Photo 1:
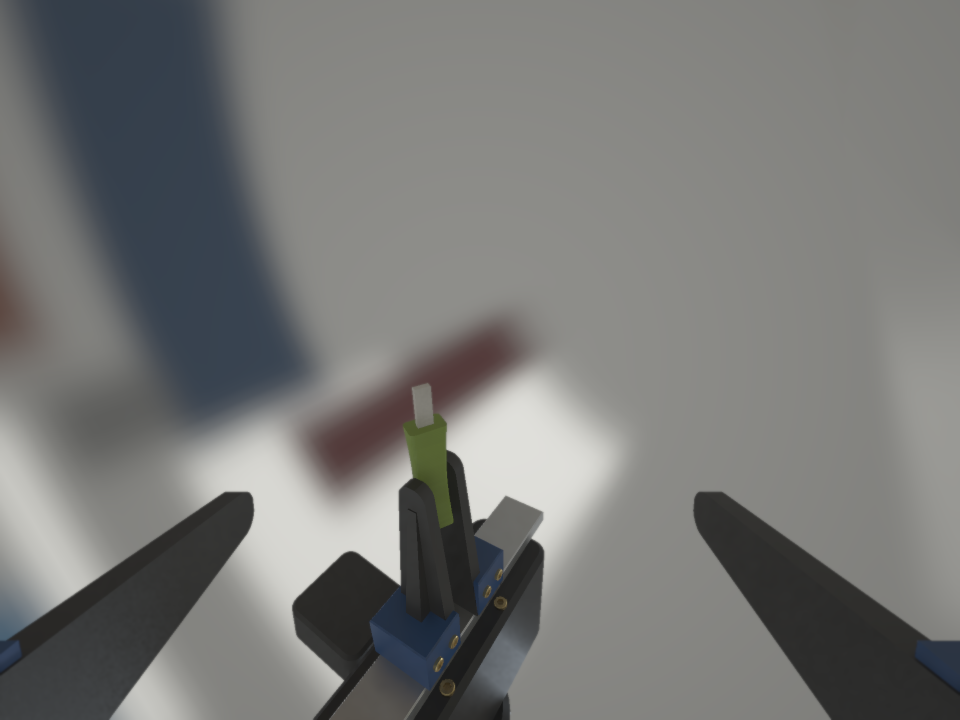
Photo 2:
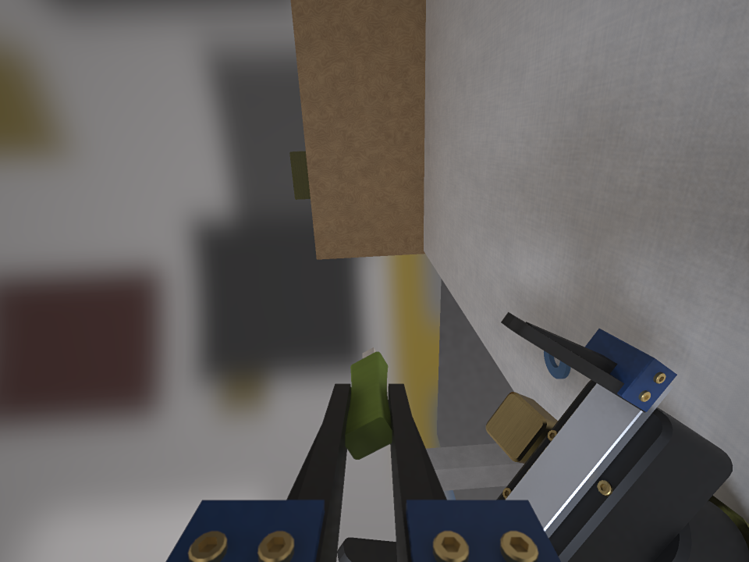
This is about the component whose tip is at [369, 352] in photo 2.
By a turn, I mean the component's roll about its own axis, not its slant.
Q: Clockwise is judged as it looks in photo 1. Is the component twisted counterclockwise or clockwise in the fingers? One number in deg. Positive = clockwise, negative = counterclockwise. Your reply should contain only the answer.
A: +30
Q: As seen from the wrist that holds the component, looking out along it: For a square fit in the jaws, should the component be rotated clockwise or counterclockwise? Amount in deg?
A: clockwise, 30°
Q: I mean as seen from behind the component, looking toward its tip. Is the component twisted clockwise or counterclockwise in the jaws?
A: counterclockwise
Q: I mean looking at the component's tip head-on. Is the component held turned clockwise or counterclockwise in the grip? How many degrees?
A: clockwise, 30°
